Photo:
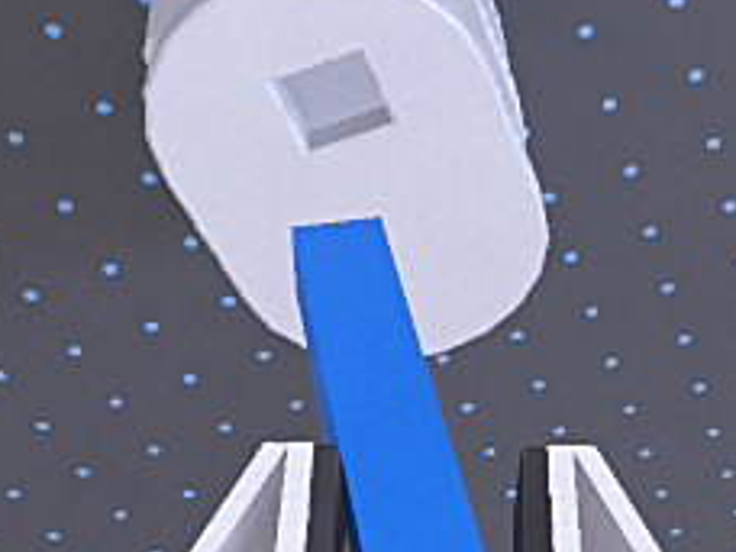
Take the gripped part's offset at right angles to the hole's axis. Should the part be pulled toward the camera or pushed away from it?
pulled

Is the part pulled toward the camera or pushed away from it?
pushed

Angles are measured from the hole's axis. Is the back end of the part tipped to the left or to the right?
right

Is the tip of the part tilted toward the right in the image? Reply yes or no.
no

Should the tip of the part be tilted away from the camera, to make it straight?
No

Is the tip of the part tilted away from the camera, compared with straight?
Yes

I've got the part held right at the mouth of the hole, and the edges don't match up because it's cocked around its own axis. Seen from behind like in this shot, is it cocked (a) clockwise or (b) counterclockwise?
a

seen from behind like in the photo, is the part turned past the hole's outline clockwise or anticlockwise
clockwise
